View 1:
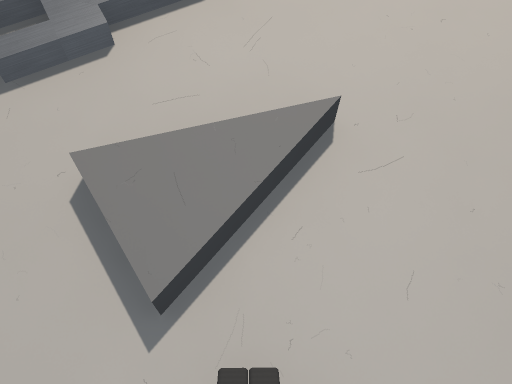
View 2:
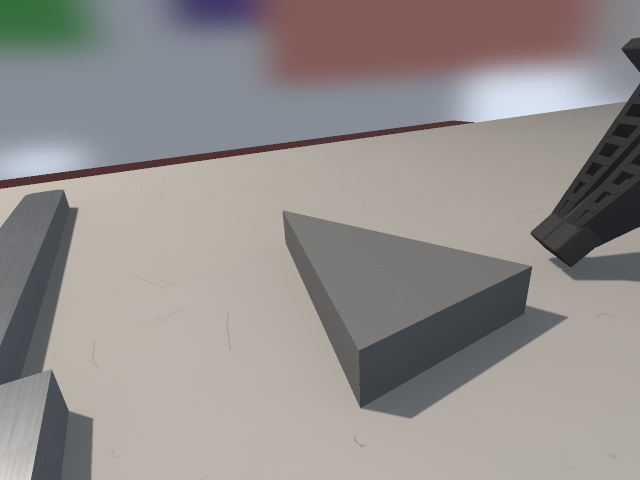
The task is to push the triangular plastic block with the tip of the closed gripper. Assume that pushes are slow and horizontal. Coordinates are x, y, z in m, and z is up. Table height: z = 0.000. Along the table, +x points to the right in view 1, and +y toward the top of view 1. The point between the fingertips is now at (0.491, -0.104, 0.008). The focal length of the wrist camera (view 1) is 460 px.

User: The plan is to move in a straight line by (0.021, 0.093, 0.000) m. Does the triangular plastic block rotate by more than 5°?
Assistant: Yes.
